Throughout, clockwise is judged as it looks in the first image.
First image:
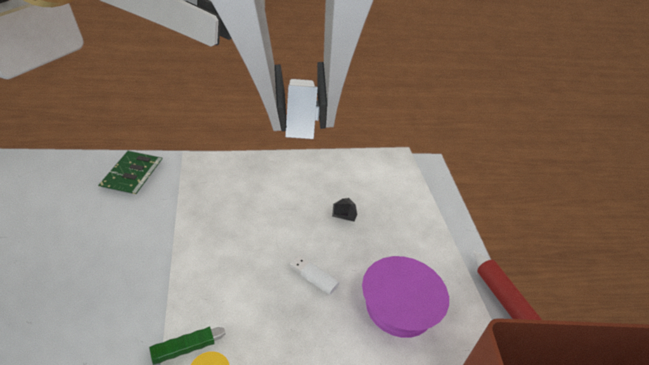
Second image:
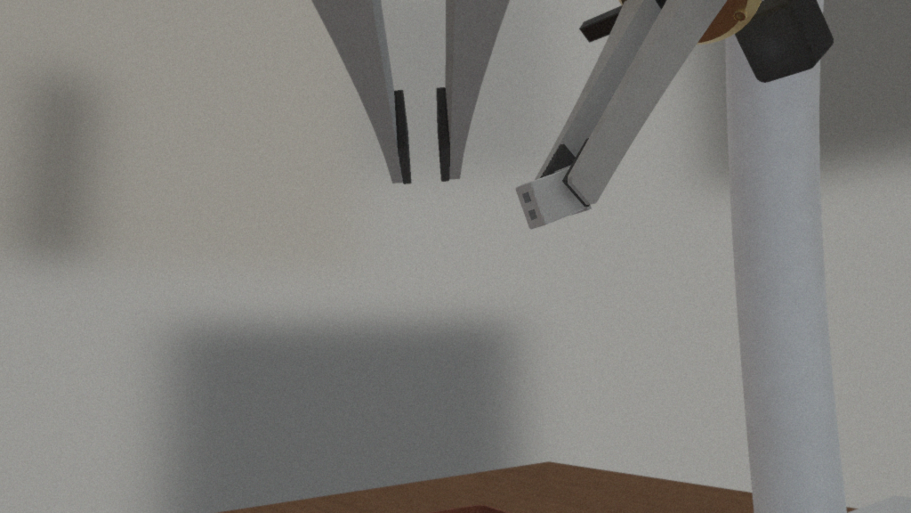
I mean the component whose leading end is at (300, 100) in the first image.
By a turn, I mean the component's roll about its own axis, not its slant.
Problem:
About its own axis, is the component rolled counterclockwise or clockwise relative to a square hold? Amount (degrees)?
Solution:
clockwise, 8°
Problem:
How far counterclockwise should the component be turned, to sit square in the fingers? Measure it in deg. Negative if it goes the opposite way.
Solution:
8
